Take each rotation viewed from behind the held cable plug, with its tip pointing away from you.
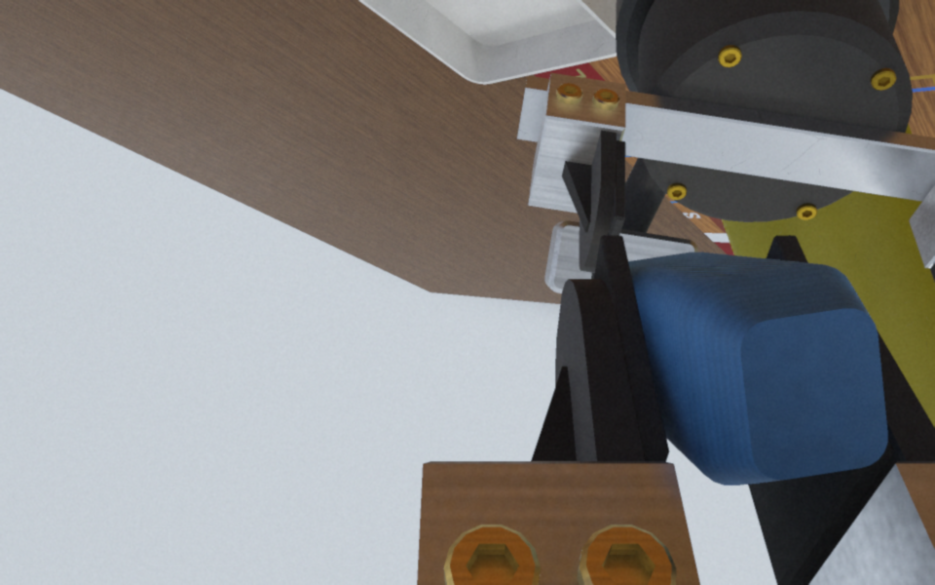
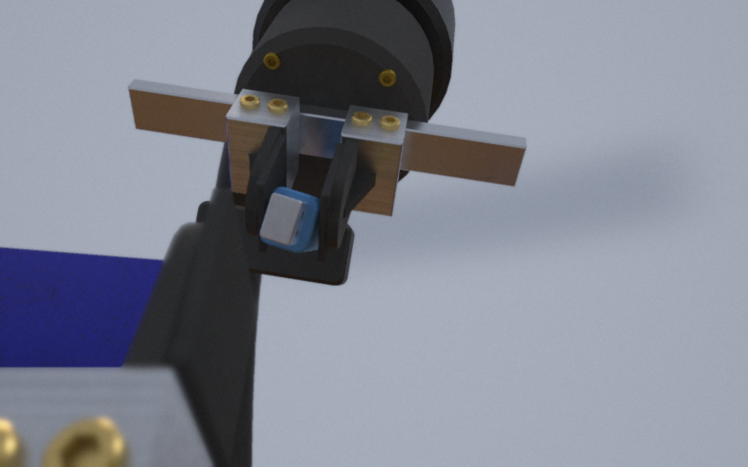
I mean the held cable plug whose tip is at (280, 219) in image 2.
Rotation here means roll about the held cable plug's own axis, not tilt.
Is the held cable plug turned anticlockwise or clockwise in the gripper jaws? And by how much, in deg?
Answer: 8° anticlockwise
